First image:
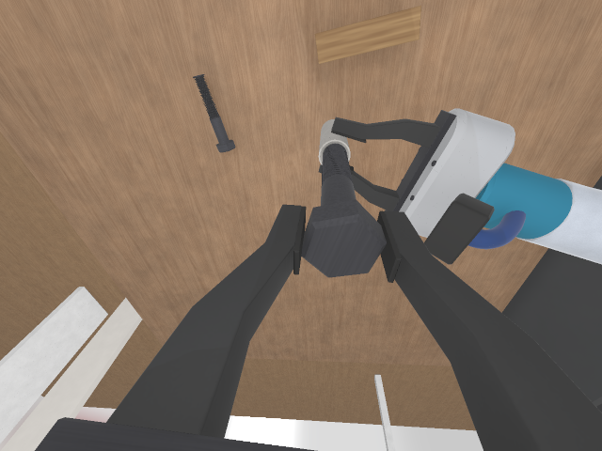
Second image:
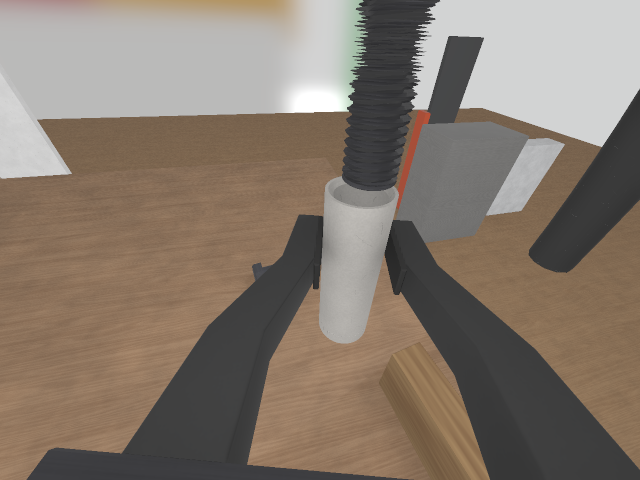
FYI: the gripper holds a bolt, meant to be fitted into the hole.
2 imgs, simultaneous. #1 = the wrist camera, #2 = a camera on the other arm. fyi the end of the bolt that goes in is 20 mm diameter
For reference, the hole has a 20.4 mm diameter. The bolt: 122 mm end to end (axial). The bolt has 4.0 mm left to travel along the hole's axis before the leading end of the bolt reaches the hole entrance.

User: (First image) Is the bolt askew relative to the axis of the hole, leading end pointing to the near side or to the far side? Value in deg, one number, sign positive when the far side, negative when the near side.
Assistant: 0
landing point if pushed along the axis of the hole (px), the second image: (366, 189)
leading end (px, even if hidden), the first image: (334, 155)
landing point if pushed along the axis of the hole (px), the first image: (334, 153)
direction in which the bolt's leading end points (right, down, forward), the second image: [-0.03, 0.79, 0.62]
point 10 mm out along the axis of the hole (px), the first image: (334, 160)
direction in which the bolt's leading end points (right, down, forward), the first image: [0.09, -0.57, 0.81]
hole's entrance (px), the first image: (334, 155)
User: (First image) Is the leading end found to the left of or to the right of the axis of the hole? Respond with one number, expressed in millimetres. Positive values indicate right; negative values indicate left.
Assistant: 0.4
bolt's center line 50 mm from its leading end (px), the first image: (336, 179)
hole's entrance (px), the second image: (361, 189)
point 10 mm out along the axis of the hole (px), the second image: (365, 163)
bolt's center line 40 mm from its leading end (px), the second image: (391, 34)
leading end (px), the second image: (368, 179)
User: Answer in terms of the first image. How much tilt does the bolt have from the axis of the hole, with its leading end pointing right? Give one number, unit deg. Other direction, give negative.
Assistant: 0
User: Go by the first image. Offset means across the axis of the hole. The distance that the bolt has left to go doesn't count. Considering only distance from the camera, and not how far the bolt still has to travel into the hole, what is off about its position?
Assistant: It is too close to the camera
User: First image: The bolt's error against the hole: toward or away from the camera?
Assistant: Toward
